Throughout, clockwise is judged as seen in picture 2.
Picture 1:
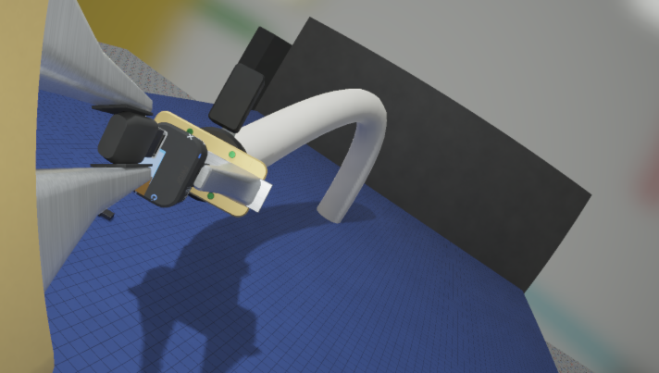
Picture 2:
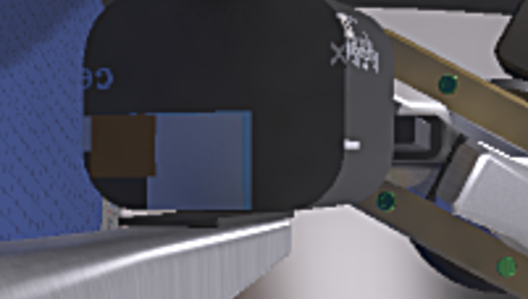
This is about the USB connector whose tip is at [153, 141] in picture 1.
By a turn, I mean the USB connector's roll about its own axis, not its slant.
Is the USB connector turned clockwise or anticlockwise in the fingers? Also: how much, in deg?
28° anticlockwise

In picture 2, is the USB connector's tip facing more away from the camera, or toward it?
Toward
